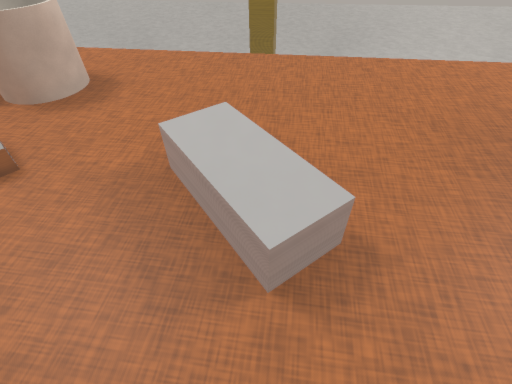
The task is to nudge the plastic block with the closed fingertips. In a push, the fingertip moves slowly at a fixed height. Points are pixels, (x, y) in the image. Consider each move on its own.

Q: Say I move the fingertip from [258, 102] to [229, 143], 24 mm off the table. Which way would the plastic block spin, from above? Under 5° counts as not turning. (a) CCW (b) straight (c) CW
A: a

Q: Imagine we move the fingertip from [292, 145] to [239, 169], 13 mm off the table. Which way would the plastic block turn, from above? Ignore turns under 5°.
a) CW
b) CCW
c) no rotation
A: b

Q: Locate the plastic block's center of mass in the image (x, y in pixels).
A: [242, 179]

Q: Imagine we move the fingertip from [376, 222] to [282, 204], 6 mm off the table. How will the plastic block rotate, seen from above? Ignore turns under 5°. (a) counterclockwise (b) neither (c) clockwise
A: c

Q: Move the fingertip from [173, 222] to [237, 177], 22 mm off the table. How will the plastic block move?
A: It slides along with almost no turn.

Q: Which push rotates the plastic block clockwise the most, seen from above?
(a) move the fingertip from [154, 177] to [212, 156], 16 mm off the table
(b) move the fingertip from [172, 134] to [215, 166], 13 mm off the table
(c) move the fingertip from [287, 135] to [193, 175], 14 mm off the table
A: (a)
